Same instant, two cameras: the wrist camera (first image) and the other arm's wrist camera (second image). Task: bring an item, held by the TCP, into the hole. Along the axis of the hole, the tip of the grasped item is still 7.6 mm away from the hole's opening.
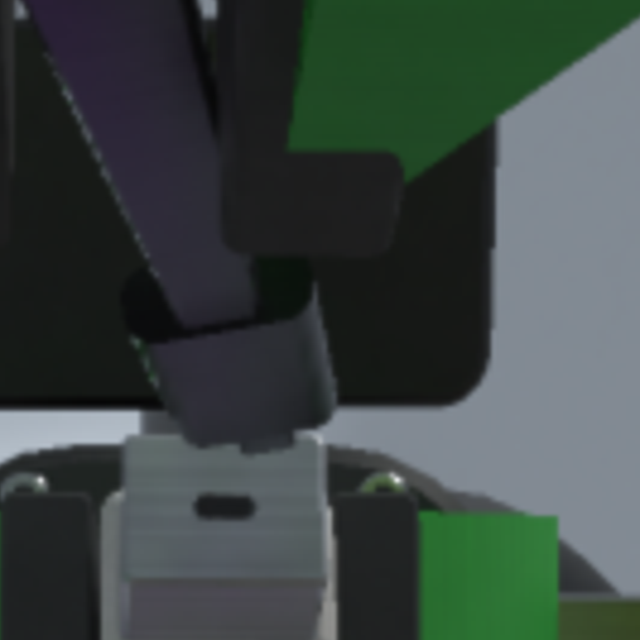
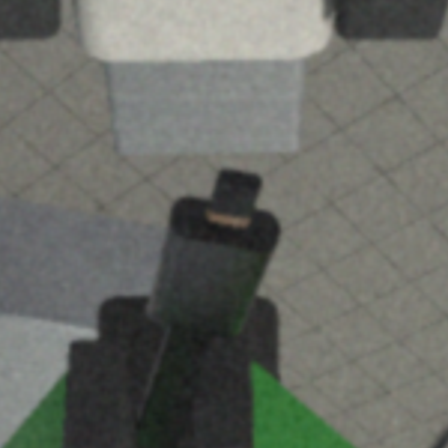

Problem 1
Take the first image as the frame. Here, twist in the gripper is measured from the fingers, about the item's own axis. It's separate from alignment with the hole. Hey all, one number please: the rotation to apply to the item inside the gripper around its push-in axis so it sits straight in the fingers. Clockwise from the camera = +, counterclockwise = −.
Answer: 8°
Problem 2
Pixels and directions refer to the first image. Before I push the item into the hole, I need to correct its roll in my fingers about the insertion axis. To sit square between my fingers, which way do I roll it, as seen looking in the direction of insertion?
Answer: Clockwise
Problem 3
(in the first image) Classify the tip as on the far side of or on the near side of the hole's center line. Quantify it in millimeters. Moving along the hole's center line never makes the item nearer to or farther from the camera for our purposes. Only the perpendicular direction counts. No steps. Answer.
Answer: far side, 0.5 mm
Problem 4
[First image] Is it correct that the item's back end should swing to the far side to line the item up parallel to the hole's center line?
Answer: yes
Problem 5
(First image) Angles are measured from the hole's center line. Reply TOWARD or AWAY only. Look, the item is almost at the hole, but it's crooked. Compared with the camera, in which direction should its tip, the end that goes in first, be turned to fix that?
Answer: TOWARD
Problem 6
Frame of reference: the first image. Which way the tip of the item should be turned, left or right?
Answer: It should be turned to the left.
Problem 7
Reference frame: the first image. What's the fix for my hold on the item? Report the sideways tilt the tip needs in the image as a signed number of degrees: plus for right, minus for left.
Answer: -7°
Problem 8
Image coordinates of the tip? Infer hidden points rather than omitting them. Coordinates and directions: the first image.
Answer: [267, 441]
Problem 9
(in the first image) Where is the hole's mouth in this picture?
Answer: [224, 506]
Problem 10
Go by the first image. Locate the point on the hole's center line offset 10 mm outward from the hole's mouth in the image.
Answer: [232, 424]
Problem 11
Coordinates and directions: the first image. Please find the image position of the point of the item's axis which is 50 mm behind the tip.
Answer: [148, 92]
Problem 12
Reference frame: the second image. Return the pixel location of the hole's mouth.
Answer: [208, 102]
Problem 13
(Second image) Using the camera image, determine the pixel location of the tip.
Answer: [240, 178]
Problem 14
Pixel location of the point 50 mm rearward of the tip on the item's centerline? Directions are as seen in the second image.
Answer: [171, 389]
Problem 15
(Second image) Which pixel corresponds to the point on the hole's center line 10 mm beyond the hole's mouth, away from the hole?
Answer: [211, 197]
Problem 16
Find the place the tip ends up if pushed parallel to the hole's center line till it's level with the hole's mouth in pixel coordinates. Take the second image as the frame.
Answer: [239, 104]
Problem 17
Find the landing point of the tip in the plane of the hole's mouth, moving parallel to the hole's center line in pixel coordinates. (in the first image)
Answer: [259, 503]
